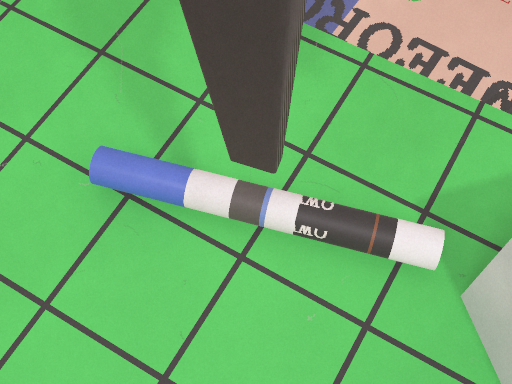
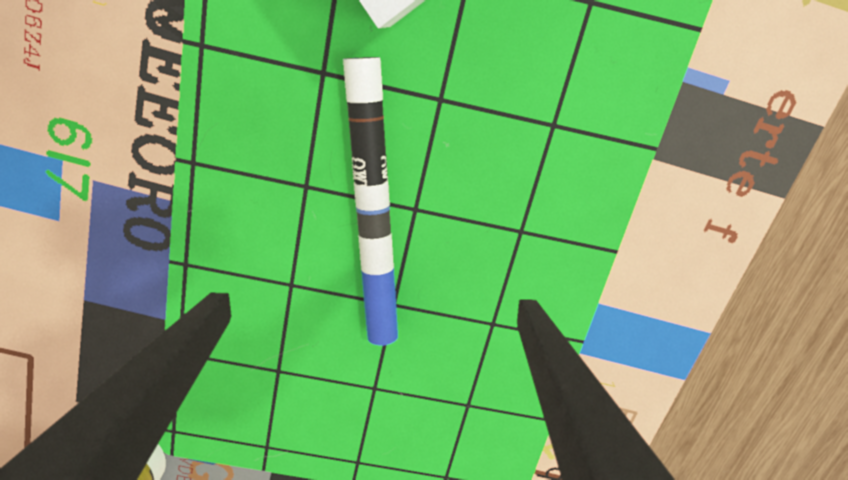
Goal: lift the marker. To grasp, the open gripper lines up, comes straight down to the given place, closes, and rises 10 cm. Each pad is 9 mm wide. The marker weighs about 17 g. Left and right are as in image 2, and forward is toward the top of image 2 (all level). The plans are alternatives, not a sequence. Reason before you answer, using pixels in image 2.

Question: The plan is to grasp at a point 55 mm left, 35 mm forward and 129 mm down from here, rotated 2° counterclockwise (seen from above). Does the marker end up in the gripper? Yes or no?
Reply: Open fingertips: [189, 103] and [353, 102]
Their height above the table: 6 mm
Way in: a finger hits the marker at [358, 98].
Answer: No

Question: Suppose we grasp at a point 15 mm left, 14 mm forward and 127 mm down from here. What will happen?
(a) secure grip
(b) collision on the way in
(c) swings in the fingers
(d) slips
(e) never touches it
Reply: Open fingertips: [281, 148] and [442, 152]
Their height above the table: 8 mm
Way in: clear.
The fingers overlap it by 8 mm from their tips.
Width at the pads: 16 mm
Once gripped, the pads press on it about 5° from head-on.
Weight: about 17 g
Center of mass: [373, 211], 30 mm horizontally from the middle of where it's gripped
The pads can hold that.
Answer: a

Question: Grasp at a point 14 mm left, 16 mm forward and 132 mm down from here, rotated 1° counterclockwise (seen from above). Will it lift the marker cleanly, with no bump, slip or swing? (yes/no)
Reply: Open fingertips: [285, 142] and [443, 143]
Their height above the table: 3 mm
Way in: clear.
The fingers overlap it by 13 mm from their tips.
Width at the pads: 16 mm
Once gripped, the pads press on it head-on.
Weight: about 17 g
Center of mass: [373, 211], 32 mm horizontally from the middle of where it's gripped
The pads can hold that.
Answer: yes

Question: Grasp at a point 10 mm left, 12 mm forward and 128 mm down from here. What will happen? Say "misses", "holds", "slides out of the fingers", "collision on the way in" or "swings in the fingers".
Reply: Open fingertips: [292, 152] and [452, 156]
Their height above the table: 7 mm
Way in: clear.
The fingers overlap it by 9 mm from their tips.
Width at the pads: 15 mm
Once gripped, the pads press on it head-on.
Weight: about 17 g
Center of mass: [373, 211], 28 mm horizontally from the middle of where it's gripped
The pads can hold that.
Answer: holds
